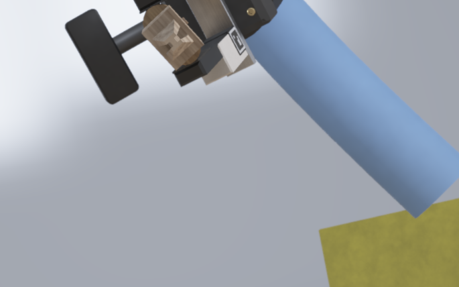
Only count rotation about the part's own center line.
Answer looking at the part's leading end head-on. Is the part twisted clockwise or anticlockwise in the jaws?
Anticlockwise
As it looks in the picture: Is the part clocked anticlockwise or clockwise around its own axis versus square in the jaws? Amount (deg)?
14 degrees anticlockwise
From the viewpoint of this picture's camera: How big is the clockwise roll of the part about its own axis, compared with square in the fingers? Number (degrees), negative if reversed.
-14
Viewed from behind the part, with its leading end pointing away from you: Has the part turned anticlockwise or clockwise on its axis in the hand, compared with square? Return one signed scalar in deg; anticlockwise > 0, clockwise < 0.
-14
